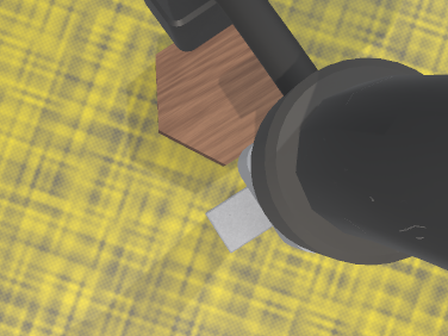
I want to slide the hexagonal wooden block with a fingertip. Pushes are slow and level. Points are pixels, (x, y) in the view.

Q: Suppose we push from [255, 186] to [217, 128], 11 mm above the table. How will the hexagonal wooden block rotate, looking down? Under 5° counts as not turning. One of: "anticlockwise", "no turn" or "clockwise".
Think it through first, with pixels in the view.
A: In the view, it goes mostly up.
The center of mass is at [221, 91].
The push's line passes left of the center of mass.
Pushing up, left of the center of mass, turns it clockwise.
Answer: clockwise
